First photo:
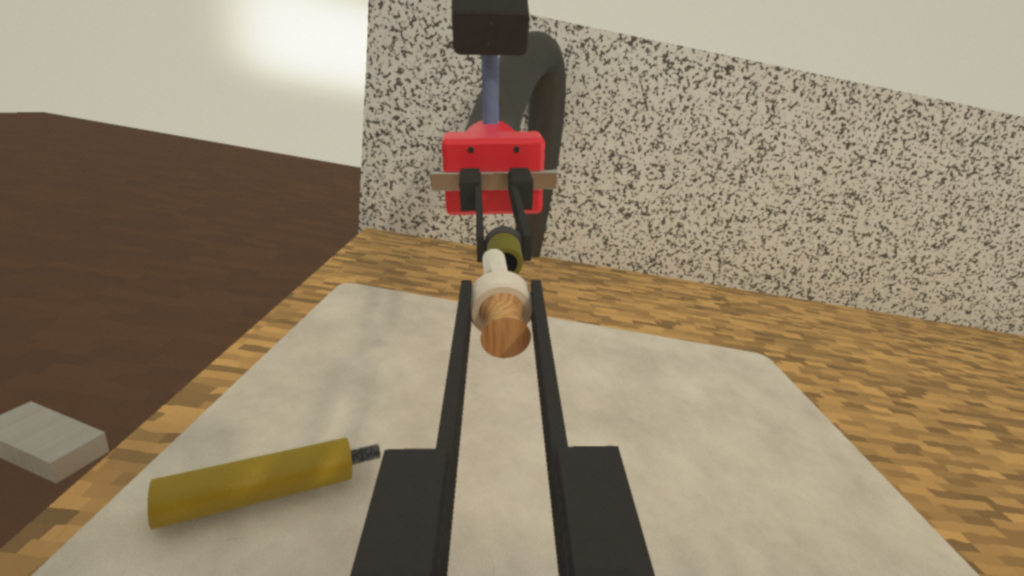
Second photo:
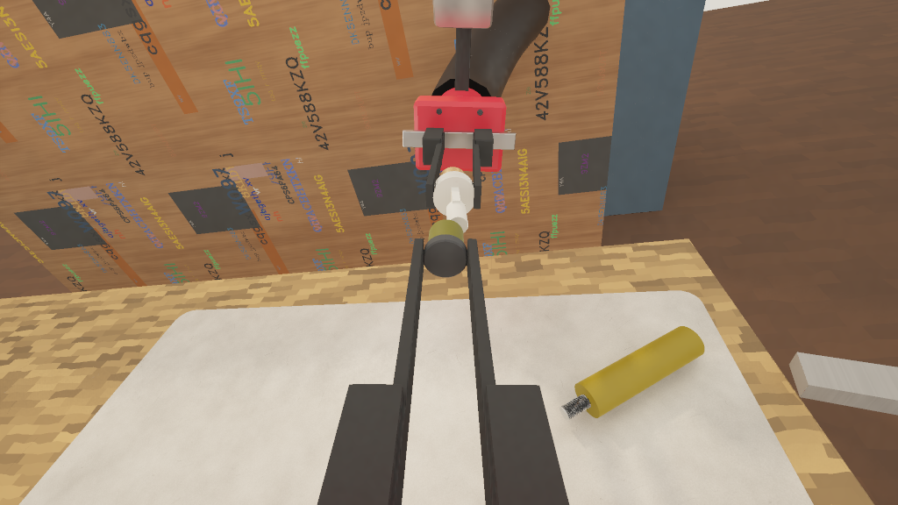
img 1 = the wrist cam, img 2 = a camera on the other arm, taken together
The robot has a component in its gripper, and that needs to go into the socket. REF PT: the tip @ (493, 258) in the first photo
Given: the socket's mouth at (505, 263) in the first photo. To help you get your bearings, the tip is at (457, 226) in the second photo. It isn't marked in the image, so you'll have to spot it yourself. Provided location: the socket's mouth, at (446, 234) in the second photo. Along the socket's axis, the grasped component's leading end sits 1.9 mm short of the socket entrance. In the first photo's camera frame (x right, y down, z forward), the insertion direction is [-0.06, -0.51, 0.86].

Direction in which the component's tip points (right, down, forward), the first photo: [-0.10, -0.50, 0.86]
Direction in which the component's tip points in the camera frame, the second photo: [0.03, 0.52, -0.85]
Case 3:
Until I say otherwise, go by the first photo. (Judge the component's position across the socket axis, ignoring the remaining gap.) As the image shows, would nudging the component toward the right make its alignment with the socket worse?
No
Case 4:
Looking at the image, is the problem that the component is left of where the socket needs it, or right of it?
It's left of it.
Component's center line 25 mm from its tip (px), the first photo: (497, 284)
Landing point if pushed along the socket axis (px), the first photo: (493, 256)
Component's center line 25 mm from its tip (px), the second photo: (455, 205)
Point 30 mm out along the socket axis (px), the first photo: (508, 295)
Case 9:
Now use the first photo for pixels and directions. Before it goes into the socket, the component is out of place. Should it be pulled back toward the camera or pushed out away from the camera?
Pushed out
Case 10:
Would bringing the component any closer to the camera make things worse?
Yes
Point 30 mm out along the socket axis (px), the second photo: (447, 209)
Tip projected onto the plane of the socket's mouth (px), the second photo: (457, 227)
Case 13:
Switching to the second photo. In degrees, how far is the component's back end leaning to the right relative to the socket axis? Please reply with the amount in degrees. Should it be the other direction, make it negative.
-3
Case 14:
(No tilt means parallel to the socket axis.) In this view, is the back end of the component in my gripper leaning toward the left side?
Yes
